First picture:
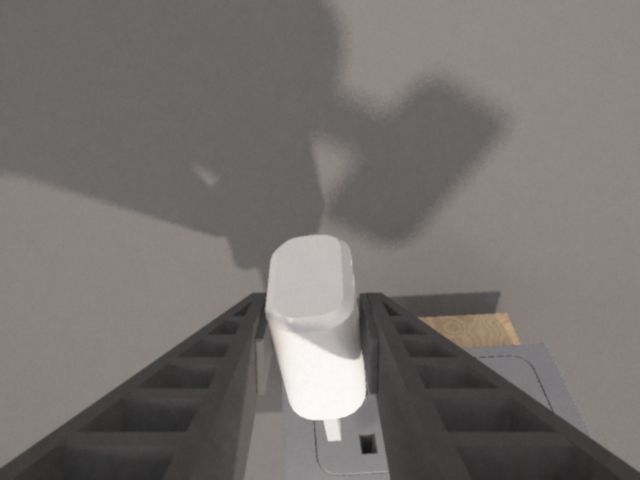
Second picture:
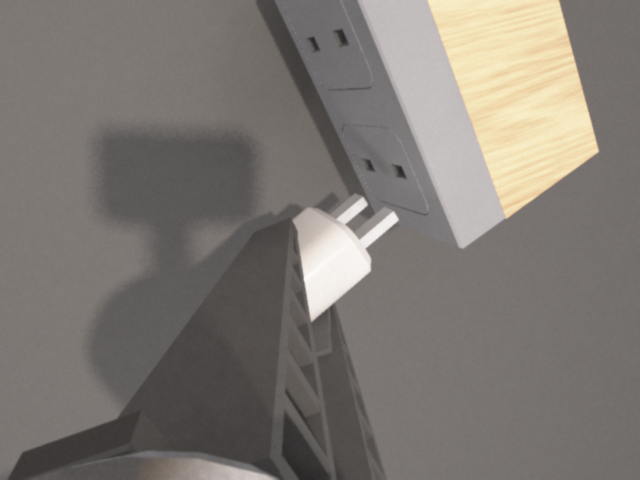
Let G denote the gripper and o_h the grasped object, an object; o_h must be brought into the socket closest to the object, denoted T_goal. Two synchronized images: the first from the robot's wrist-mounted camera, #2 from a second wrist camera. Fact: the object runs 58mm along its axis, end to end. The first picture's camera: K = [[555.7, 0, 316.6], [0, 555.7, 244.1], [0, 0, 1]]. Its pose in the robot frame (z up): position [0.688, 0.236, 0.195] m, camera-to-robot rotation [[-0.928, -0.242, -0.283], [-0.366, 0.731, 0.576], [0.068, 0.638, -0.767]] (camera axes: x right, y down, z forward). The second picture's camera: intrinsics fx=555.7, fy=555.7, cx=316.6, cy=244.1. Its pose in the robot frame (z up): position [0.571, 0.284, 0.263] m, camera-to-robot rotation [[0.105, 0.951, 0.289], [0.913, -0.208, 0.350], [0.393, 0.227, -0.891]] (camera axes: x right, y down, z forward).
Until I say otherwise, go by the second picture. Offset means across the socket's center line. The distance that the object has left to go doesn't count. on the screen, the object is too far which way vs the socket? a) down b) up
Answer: a
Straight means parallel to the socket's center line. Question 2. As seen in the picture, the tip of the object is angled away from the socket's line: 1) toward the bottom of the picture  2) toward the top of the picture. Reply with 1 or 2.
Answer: 2
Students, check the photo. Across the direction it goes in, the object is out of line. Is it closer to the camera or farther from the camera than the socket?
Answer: Farther
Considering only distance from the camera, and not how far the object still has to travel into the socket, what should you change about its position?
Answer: Move it closer to the camera
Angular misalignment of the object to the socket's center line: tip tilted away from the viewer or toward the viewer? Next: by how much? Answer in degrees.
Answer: Toward, 5°
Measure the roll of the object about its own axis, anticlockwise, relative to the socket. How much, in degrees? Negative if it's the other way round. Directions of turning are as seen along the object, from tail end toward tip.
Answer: -4
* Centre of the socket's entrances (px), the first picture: (363, 413)
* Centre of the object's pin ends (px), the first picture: (333, 403)
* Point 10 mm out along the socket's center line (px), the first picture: (365, 396)
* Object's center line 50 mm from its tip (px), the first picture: (312, 293)
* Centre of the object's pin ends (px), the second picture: (376, 205)
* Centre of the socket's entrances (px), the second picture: (382, 168)
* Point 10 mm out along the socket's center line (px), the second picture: (360, 182)
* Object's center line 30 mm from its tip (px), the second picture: (313, 257)
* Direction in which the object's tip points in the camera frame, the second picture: [0.76, -0.64, 0.13]
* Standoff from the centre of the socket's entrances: 0.008 m
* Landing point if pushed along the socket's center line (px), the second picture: (394, 193)
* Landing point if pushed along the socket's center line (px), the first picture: (333, 417)
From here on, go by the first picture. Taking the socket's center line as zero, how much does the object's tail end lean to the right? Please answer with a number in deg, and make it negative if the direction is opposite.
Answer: -8
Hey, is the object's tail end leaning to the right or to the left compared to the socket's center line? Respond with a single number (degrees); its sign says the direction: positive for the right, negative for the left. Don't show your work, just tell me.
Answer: -8
